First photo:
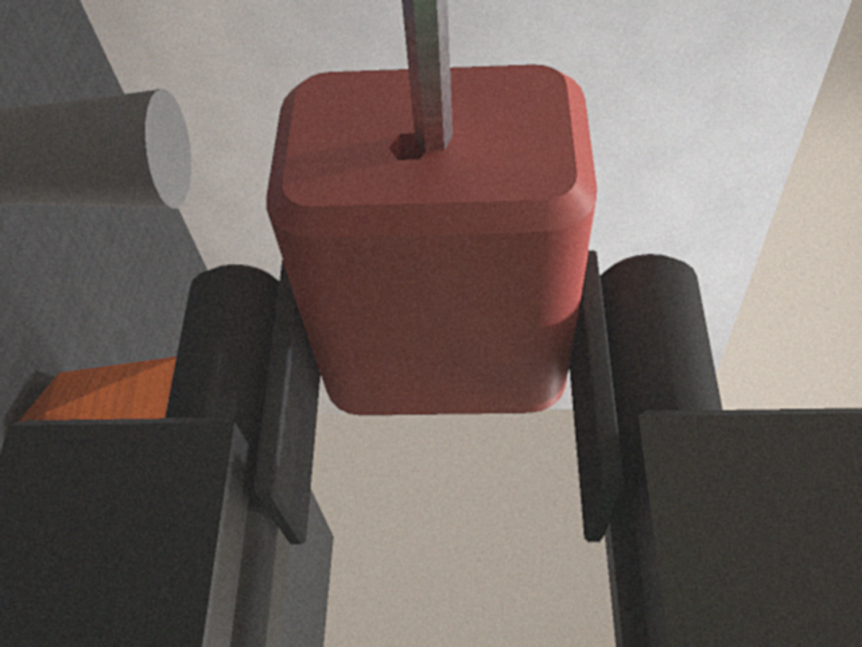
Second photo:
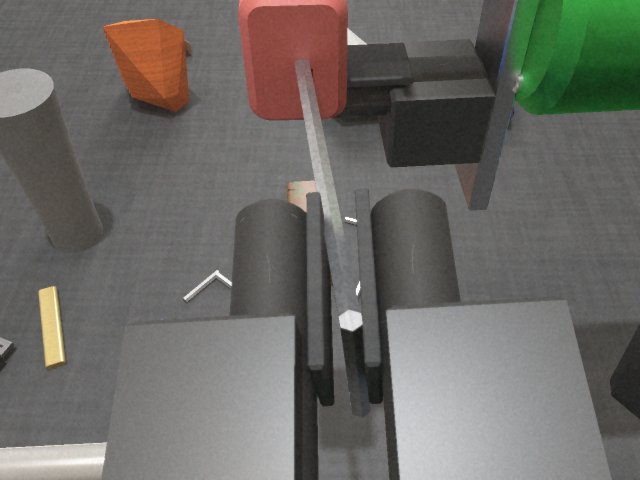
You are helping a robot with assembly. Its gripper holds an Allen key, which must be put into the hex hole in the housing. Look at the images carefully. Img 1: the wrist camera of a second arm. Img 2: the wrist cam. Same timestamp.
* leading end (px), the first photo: (433, 139)
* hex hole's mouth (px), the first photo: (409, 146)
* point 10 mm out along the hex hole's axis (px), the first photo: (400, 61)
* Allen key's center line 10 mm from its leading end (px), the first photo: (428, 61)
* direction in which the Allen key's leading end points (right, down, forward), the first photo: [0.05, 0.47, 0.88]
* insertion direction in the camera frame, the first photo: [0.05, 0.55, 0.83]
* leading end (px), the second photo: (302, 64)
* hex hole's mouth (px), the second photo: (304, 73)
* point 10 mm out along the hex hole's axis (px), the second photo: (305, 100)
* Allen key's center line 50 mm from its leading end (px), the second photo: (333, 231)
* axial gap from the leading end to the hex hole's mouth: 0 mm
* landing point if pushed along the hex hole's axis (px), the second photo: (302, 63)
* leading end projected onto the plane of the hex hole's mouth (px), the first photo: (434, 141)
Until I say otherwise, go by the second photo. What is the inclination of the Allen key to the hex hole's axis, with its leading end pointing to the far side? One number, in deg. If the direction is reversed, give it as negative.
+1
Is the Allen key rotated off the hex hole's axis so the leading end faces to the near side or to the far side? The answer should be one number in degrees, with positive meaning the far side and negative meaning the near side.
+1
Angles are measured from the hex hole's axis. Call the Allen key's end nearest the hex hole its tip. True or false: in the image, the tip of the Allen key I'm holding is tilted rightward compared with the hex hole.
False
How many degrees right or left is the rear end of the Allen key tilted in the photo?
6° right.
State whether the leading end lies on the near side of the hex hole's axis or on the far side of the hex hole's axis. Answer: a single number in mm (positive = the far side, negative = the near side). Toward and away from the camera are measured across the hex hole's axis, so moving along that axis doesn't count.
-2
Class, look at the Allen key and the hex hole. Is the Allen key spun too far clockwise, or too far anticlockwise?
anticlockwise
